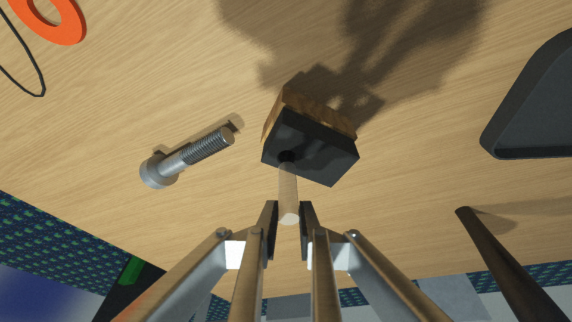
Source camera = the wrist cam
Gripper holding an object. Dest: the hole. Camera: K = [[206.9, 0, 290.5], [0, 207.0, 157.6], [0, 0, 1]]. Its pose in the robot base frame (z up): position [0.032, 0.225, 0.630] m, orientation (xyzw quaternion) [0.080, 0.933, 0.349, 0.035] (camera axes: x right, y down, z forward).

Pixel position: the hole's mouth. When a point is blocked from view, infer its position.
(287, 158)

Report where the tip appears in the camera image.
(287, 167)

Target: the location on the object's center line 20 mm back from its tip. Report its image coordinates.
(287, 186)

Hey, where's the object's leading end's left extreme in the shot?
(279, 167)

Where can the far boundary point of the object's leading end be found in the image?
(286, 172)

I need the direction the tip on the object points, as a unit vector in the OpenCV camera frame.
[-0.04, -0.66, 0.75]

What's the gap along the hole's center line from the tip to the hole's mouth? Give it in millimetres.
9.9 mm

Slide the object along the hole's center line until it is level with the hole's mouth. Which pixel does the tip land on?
(287, 158)

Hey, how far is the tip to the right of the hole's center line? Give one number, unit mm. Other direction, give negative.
0.0

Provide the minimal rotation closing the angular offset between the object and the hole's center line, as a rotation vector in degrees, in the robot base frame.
[1, 3, 0]

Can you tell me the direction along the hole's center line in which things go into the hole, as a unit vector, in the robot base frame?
[0.00, 0.00, -1.00]

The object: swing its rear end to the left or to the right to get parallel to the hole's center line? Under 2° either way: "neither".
Left

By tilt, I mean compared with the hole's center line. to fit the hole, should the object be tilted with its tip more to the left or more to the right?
right

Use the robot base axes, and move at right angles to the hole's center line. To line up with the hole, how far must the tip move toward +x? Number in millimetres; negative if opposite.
-0.1

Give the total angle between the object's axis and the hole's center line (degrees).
3

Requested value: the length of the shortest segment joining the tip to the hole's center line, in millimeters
0.4
